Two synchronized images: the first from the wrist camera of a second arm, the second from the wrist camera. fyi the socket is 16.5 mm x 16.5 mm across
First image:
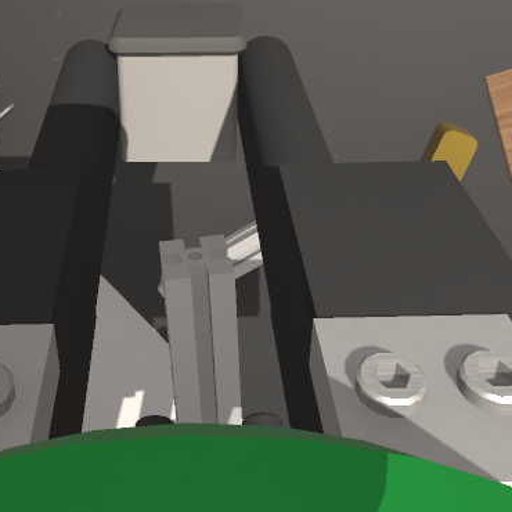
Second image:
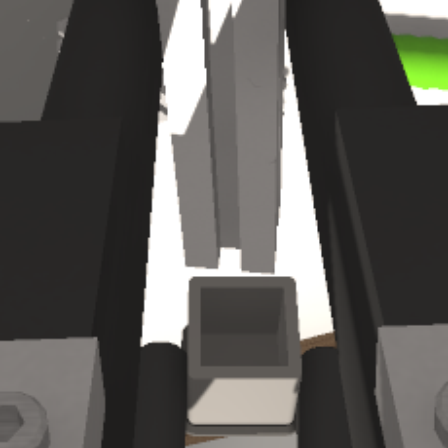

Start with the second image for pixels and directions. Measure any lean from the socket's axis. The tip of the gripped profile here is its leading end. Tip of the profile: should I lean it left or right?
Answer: Left.

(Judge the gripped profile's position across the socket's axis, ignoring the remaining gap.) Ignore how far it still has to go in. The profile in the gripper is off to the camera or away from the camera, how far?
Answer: Away from the camera, 2 mm.

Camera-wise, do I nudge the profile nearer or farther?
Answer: nearer

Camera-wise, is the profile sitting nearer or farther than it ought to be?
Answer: farther

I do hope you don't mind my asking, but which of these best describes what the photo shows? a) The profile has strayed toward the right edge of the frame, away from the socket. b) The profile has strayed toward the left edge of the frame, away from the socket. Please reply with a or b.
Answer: b

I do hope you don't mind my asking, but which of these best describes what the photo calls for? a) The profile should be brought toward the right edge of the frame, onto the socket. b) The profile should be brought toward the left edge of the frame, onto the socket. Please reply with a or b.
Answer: a

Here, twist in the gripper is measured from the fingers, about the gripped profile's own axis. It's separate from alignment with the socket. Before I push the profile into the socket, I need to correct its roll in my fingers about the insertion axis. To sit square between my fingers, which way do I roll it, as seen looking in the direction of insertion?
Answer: Counterclockwise

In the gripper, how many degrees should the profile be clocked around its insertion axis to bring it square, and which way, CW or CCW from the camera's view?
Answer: 8° CCW

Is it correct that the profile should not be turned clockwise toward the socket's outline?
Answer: Yes

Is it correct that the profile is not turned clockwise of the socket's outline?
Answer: No

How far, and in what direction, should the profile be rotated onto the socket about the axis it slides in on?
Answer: 7 degrees counterclockwise
